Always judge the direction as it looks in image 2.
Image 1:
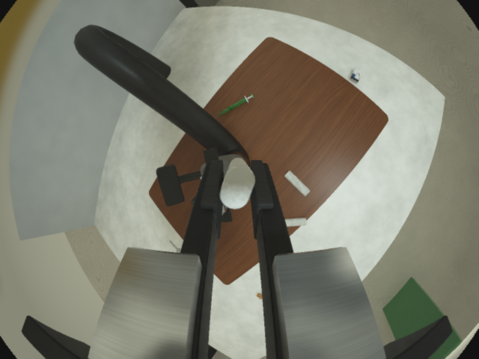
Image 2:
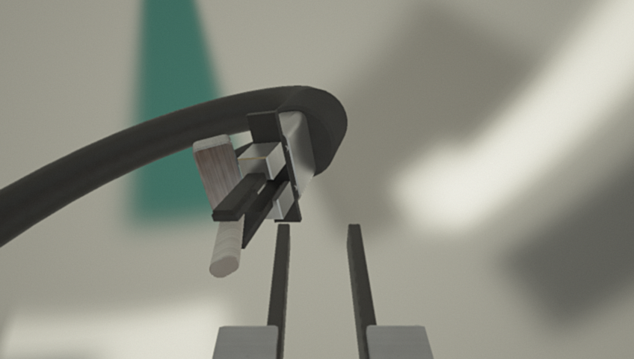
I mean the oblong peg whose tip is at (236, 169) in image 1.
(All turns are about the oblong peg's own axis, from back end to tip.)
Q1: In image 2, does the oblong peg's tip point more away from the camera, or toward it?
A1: Toward

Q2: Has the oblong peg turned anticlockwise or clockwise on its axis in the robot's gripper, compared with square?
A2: Anticlockwise
